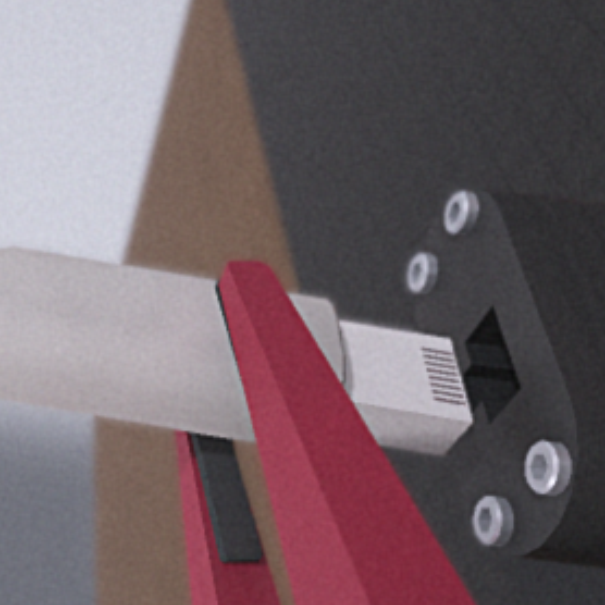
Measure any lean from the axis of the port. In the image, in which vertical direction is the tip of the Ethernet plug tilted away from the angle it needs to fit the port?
Down
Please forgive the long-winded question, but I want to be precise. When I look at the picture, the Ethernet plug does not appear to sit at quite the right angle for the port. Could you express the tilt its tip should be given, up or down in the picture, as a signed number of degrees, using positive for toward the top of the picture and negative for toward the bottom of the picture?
+2°
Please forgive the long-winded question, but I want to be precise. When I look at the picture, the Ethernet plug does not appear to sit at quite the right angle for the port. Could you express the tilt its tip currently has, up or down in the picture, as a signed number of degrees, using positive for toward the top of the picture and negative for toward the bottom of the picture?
-2°
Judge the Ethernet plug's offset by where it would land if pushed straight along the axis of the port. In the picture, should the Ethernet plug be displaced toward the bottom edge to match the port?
No
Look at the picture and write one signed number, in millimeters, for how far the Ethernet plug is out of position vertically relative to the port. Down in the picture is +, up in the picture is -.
+4.3 mm
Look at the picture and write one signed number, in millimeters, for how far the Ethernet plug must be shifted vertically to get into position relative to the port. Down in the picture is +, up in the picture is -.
-4.3 mm
